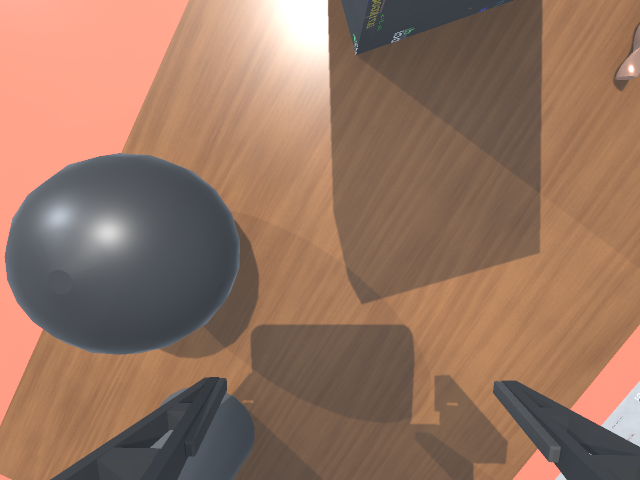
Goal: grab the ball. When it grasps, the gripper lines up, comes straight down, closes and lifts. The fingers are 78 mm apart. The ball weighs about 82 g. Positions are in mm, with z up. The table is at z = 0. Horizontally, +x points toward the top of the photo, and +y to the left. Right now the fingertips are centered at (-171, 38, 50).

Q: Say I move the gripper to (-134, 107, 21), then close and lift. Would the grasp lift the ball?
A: Yes.

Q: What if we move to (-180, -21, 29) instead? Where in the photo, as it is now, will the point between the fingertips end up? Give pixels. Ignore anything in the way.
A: (512, 373)

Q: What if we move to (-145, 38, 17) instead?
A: (351, 271)
